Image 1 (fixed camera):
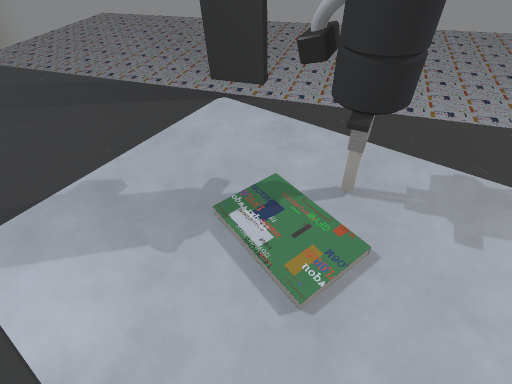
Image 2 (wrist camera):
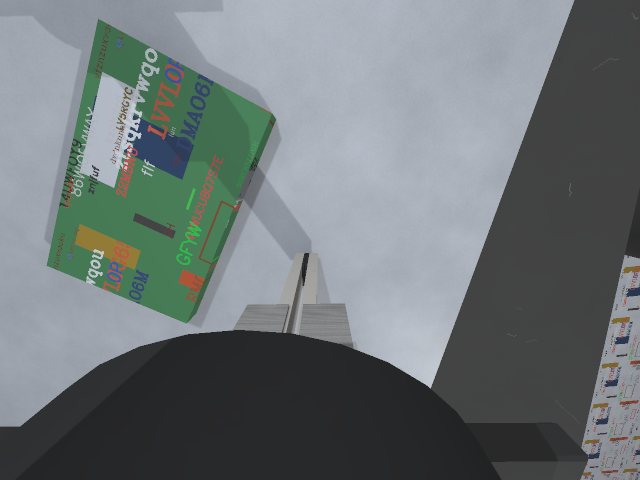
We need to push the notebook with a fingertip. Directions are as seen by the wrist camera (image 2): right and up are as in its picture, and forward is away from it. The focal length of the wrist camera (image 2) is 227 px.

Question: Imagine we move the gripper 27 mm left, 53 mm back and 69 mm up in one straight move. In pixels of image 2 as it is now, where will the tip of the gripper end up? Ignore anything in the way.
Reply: (238, 114)

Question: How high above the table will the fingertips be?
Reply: 39 mm

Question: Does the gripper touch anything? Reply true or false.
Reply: false

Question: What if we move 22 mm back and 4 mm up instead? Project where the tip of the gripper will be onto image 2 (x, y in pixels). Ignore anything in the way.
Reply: (305, 258)

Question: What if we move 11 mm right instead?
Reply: (324, 262)

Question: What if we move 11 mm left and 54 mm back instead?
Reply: (274, 274)

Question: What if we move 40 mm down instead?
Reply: (307, 322)
